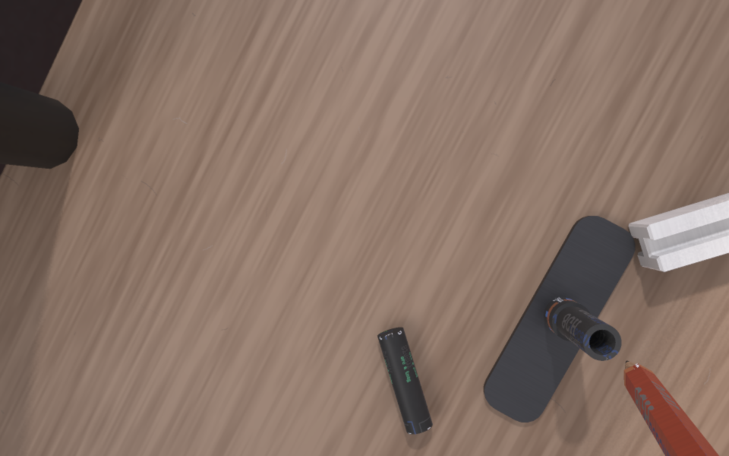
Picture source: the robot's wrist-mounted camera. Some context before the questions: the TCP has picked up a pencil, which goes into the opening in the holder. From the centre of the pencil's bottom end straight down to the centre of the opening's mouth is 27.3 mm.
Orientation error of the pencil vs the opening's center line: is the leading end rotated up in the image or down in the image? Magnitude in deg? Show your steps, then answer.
Leading end at (627, 361)
50 mm back along its center line: (658, 407)
If it were straight, that would be at (695, 408)
The difference has a component of 0.9 px down in the image
At about 3.29 px/mm, that's 0.9 / 3.29 = 0.3 mm
Its tail end leans asin(0.3 / 50) = 0° that way
Answer: 0°

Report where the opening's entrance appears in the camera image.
(602, 342)

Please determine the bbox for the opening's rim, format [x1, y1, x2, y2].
[589, 329, 615, 355]

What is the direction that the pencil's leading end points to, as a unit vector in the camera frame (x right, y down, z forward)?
[0.28, -0.04, 0.96]

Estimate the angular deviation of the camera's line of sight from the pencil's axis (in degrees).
18

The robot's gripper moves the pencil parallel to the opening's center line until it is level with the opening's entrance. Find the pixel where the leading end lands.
(601, 344)
